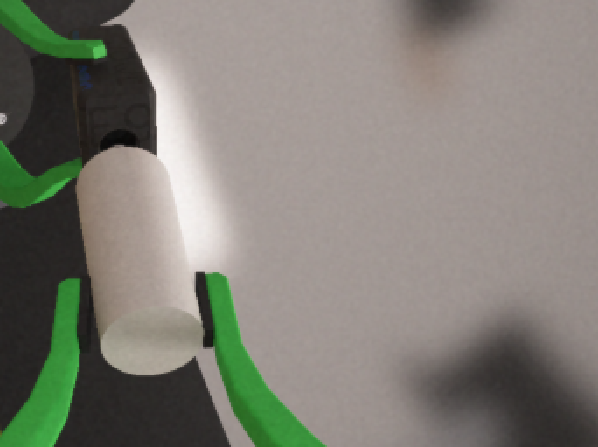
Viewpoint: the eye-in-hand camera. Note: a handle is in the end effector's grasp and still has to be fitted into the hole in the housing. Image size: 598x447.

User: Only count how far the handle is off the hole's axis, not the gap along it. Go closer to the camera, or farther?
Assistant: Closer.
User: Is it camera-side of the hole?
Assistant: No.
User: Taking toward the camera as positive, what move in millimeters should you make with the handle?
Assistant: 1 mm
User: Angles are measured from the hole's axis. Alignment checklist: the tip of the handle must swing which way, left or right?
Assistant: left
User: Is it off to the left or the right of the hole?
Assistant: left
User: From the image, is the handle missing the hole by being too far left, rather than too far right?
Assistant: Yes
